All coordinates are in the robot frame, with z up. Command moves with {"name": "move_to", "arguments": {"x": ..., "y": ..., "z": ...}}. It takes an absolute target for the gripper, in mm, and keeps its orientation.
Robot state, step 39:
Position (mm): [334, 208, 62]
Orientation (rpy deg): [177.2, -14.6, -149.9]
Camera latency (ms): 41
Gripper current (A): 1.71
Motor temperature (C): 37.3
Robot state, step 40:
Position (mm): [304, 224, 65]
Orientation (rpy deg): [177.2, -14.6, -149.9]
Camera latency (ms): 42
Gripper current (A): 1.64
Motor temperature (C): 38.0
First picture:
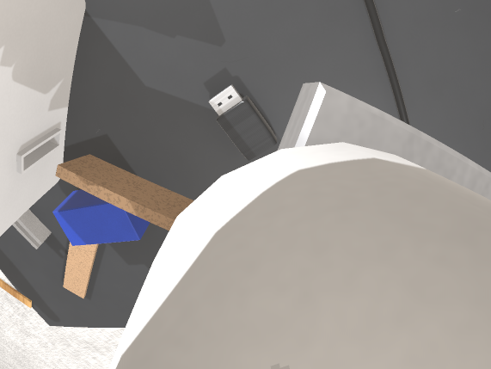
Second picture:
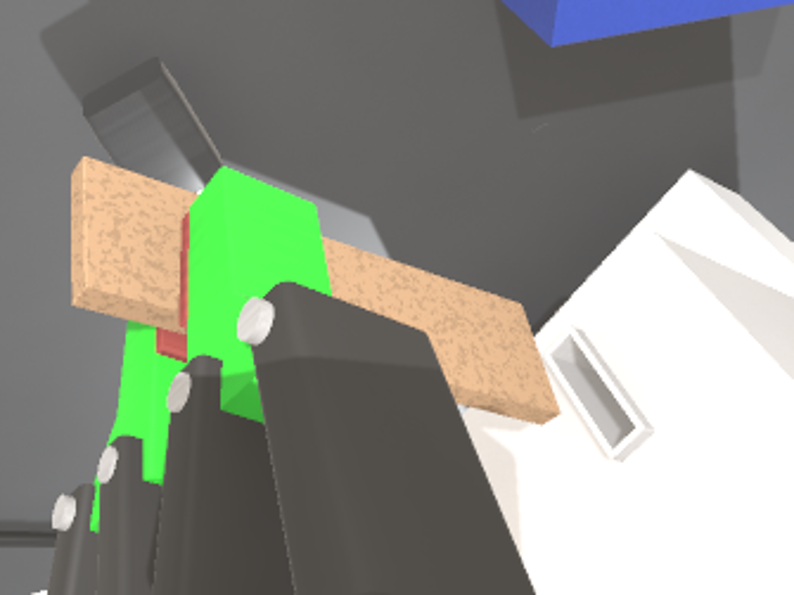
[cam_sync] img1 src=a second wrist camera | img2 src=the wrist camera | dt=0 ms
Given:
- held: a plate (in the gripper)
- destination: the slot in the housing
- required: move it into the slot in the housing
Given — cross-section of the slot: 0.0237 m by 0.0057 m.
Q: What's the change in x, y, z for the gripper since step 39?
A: [-30, 16, 3]
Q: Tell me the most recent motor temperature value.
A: 38.0 C
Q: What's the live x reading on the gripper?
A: 304
